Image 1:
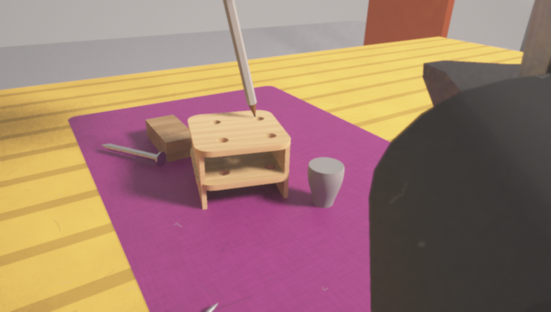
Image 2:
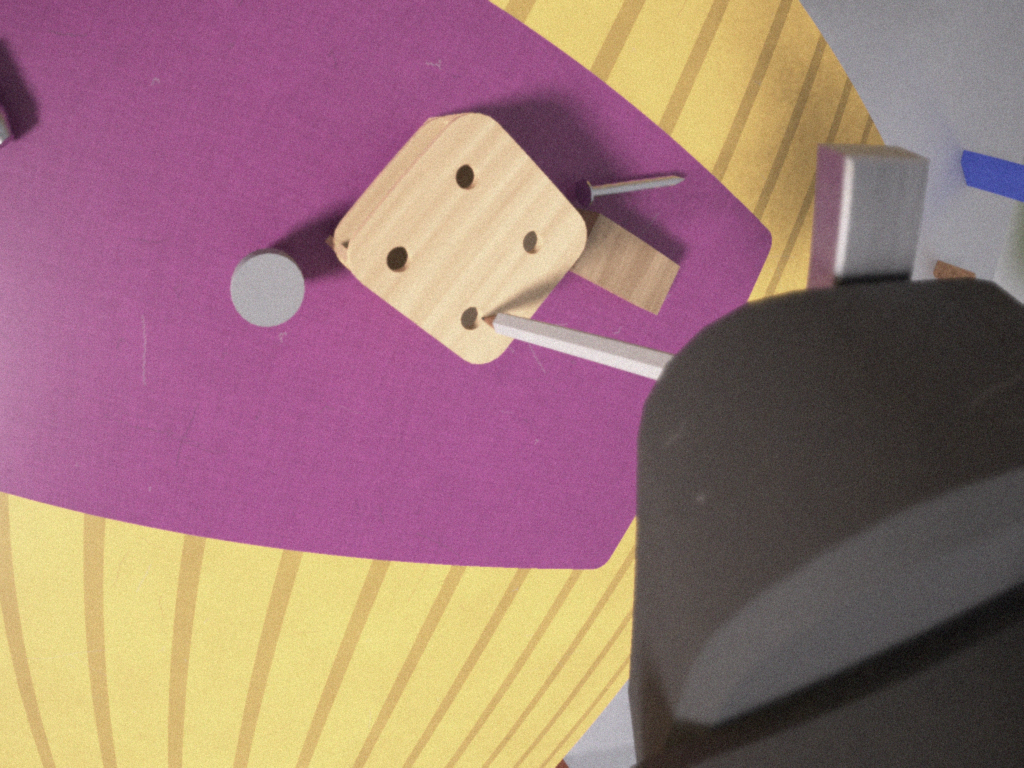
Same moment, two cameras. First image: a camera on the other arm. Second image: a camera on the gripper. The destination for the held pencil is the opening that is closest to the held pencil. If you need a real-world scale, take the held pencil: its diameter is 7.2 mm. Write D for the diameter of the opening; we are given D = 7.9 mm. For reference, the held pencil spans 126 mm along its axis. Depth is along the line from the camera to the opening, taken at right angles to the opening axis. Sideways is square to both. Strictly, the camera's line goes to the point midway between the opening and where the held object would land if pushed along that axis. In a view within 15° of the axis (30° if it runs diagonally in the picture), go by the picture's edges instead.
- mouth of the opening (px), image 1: (258, 118)
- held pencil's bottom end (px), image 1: (255, 117)
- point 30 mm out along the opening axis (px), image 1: (258, 78)
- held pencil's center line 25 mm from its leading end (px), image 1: (247, 85)
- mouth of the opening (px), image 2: (471, 318)
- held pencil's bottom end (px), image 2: (482, 318)
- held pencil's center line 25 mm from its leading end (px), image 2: (531, 330)
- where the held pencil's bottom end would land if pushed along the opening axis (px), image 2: (481, 318)
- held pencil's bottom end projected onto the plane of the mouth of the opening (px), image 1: (255, 117)
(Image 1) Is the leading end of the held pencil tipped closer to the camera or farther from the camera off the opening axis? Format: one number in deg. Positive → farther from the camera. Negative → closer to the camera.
1
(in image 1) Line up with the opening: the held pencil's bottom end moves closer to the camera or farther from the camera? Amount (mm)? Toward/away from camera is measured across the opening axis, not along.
2.2 mm closer
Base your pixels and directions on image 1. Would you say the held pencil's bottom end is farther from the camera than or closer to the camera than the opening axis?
farther
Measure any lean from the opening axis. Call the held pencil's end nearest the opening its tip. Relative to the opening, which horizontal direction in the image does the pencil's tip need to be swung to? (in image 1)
Left
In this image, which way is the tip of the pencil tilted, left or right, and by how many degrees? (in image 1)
Right, 12 degrees
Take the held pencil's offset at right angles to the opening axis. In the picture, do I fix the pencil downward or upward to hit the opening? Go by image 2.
Fix it downward in the picture.
